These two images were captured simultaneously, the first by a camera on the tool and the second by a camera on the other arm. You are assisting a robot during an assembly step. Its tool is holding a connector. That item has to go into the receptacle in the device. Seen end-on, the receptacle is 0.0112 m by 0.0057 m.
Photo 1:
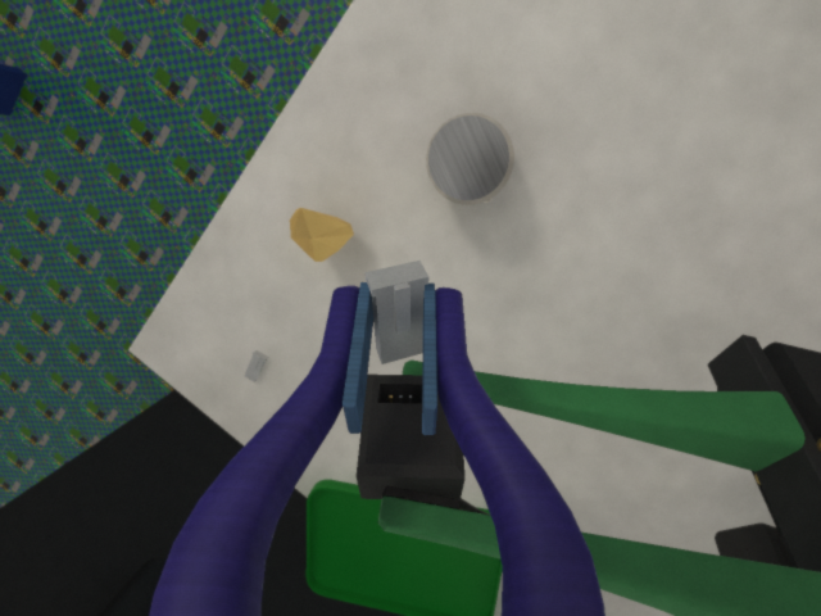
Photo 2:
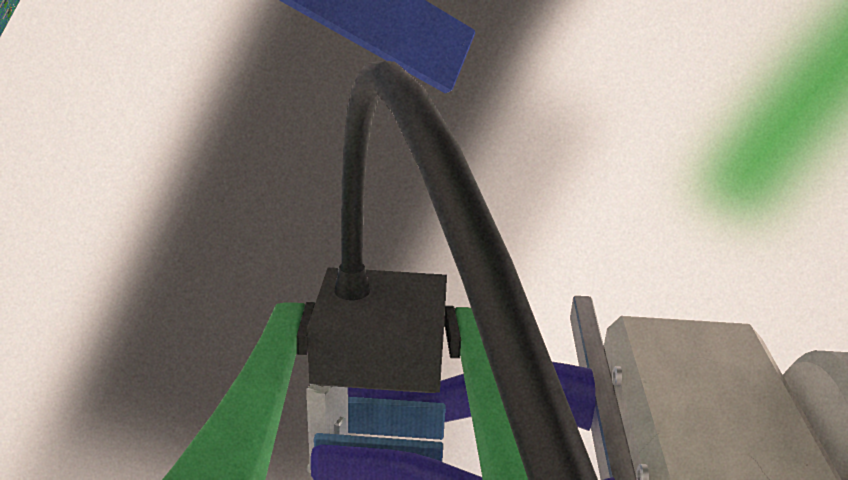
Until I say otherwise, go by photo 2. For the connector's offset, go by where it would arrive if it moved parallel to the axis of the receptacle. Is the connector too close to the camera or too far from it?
Too far

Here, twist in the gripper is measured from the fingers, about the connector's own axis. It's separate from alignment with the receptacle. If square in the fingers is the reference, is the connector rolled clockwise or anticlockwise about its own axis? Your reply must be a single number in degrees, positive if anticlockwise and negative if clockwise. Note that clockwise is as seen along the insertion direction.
20

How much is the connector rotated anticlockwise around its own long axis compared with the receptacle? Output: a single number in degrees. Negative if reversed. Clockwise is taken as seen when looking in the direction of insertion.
20

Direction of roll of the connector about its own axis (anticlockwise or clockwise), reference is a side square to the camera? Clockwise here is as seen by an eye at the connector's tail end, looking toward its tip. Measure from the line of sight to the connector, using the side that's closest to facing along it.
Anticlockwise

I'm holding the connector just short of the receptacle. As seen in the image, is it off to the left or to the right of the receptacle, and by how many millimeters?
To the left, 6.1 mm

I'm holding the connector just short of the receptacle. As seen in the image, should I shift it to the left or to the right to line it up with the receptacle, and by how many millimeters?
To the right, 6.1 mm
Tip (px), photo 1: [399, 351]
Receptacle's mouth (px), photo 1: [400, 393]
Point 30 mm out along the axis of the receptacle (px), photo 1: [397, 313]
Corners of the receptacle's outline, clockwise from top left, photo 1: [379, 383], [422, 384], [422, 403], [377, 402]
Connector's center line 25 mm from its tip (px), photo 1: [396, 277]
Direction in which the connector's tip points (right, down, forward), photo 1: [0.00, 0.69, 0.72]
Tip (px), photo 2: [327, 378]
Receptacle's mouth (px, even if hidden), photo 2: [353, 350]
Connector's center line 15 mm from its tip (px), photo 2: [328, 426]
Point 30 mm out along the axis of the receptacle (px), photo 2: [354, 448]
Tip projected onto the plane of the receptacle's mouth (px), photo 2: [326, 347]
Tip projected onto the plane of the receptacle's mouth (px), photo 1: [400, 372]
